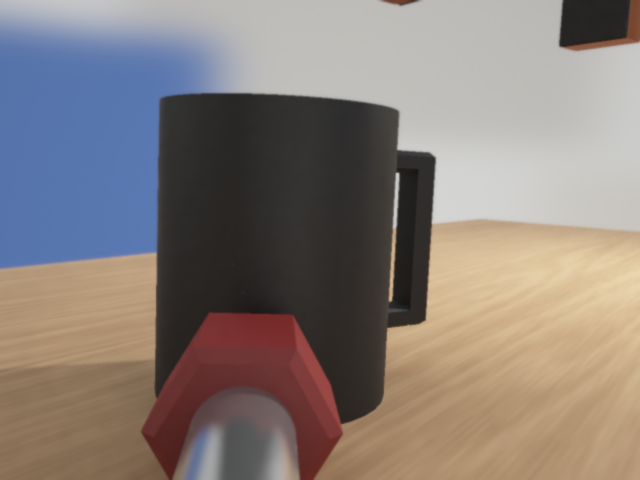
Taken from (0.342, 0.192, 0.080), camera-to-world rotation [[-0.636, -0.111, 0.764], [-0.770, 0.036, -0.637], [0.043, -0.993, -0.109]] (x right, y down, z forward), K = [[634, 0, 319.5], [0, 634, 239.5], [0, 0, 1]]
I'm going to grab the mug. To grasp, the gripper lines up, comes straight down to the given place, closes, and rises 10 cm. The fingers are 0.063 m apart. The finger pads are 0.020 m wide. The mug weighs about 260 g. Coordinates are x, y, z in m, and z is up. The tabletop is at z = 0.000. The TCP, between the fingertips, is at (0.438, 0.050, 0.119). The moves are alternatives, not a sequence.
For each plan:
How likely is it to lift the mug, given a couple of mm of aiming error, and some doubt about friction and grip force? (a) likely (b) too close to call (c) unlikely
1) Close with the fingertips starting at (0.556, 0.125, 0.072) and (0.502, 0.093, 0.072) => c
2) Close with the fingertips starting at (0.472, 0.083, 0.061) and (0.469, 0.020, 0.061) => c
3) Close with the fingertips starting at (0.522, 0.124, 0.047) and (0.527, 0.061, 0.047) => a
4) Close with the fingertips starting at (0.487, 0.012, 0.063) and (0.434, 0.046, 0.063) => c
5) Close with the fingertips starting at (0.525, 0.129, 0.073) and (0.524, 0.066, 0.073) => a
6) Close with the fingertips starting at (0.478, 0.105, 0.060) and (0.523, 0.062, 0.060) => a
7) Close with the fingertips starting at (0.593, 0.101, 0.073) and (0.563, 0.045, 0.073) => c
